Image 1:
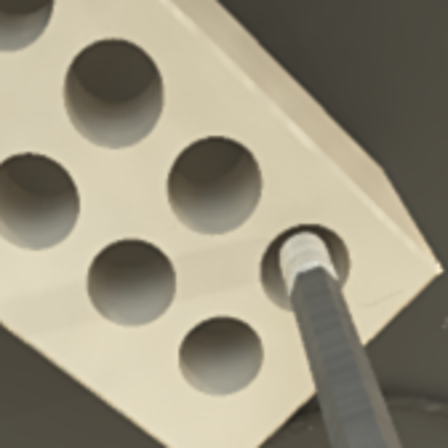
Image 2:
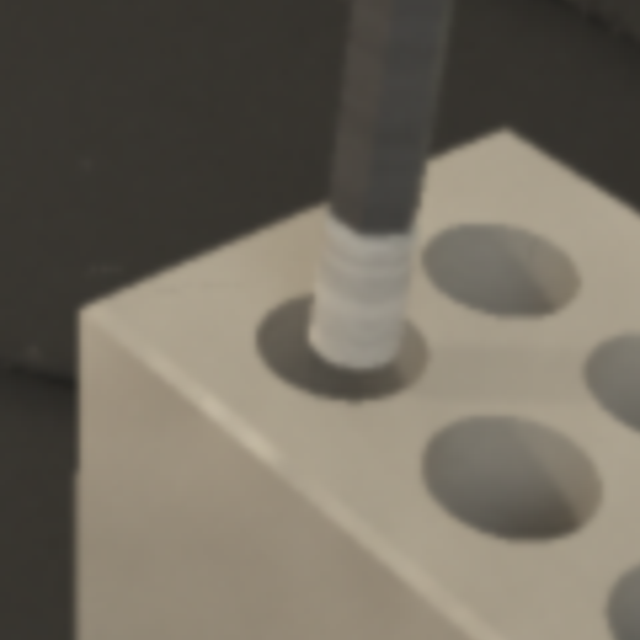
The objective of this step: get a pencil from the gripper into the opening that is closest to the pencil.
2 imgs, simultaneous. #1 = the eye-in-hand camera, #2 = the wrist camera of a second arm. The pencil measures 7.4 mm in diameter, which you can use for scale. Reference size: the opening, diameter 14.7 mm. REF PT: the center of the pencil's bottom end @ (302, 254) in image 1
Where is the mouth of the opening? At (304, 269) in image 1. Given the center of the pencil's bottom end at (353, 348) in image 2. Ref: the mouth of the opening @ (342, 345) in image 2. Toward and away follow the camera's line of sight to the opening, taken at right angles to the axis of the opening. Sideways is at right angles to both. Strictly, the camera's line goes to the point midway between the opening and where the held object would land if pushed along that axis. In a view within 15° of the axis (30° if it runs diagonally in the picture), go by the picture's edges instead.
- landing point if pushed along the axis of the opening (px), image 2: (349, 371)
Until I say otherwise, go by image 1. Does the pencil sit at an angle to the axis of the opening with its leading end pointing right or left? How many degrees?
0°
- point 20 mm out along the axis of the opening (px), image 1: (322, 322)
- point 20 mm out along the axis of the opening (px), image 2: (369, 144)
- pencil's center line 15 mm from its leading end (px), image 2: (375, 196)
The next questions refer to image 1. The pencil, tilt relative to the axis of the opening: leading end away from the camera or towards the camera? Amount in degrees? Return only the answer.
0°
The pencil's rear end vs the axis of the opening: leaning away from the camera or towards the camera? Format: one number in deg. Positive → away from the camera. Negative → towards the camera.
0
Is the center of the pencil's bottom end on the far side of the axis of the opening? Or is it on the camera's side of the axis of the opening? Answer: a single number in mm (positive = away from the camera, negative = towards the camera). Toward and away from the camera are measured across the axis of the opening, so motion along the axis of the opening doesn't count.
-3.4
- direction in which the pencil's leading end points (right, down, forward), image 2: [-0.04, 0.66, 0.75]
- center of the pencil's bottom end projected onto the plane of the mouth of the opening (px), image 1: (300, 249)
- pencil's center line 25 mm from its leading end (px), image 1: (324, 322)
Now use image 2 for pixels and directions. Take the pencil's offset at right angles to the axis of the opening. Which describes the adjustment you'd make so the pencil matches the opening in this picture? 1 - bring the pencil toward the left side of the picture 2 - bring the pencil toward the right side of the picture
1
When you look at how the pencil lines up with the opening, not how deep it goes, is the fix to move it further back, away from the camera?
Yes
